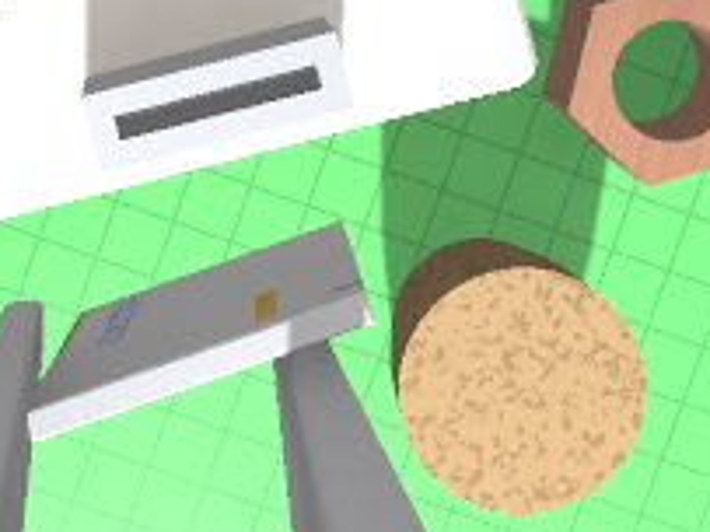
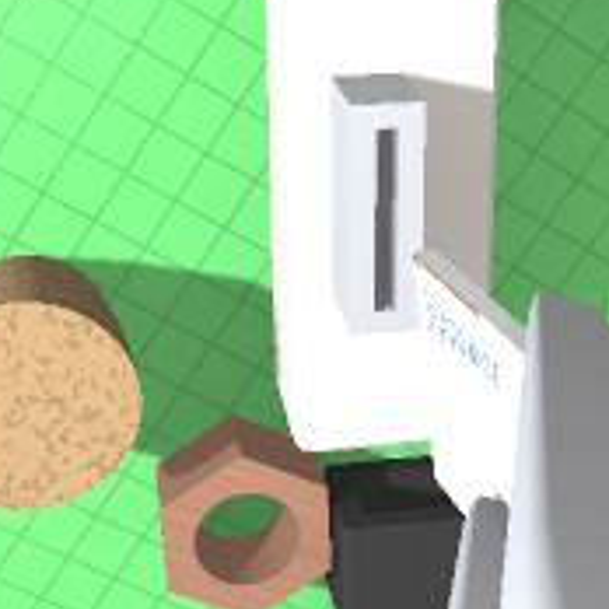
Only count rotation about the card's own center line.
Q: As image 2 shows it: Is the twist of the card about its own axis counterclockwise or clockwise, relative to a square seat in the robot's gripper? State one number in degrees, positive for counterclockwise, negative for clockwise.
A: +20

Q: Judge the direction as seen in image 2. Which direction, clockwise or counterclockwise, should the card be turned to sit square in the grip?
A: Clockwise

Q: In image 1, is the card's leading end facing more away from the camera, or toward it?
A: Away

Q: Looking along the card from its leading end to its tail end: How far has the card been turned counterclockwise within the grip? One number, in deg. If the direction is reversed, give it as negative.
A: -20
